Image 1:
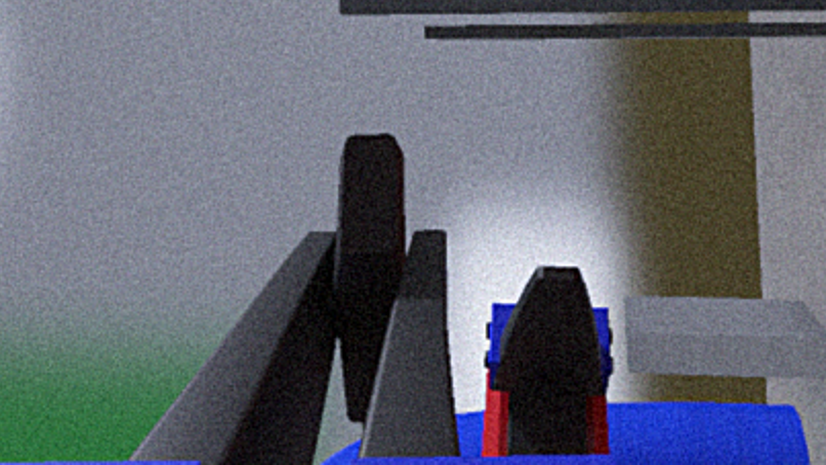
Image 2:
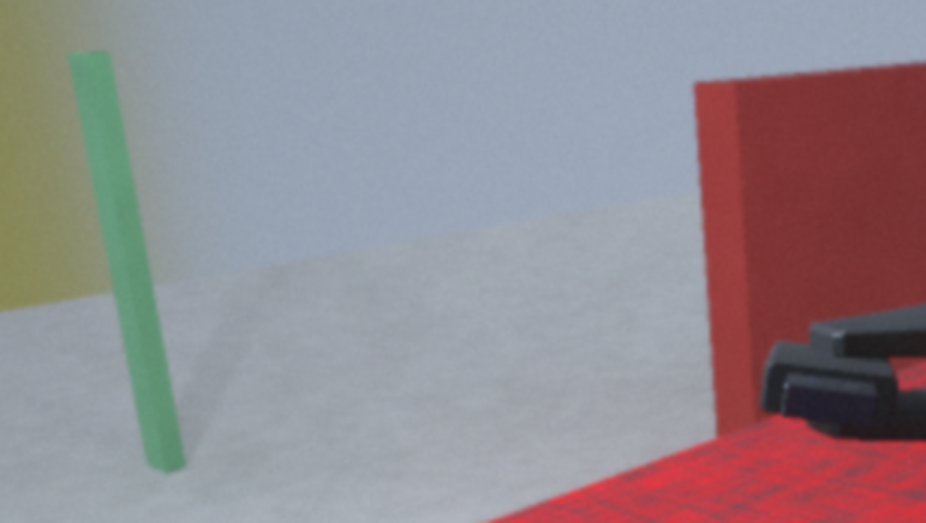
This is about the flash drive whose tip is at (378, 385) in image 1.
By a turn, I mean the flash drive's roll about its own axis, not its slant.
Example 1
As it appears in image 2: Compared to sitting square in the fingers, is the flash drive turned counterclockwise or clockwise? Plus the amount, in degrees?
5° clockwise
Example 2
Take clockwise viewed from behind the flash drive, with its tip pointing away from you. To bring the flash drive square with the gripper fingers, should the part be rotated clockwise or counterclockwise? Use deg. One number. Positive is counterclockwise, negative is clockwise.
-5
